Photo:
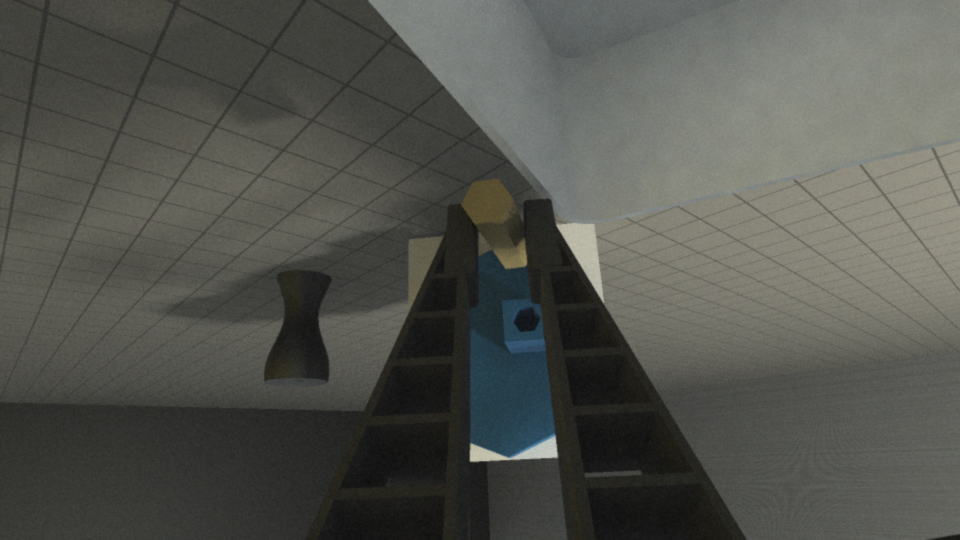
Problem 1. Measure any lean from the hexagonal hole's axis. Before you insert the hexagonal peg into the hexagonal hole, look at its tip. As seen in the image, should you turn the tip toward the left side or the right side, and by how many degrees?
The left side, 4 degrees
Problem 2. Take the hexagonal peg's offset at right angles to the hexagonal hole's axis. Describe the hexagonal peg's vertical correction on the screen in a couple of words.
Move it down
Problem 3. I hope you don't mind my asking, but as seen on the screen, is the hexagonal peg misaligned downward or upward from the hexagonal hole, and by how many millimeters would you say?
Upward, 1.0 mm
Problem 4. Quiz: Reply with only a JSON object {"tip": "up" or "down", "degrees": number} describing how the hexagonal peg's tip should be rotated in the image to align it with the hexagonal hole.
{"tip": "down", "degrees": 4}
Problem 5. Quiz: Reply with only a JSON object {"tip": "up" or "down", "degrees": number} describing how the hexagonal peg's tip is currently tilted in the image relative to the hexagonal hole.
{"tip": "up", "degrees": 4}
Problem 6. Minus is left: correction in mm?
-2.4 mm
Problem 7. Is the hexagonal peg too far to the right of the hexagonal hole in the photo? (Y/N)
Y
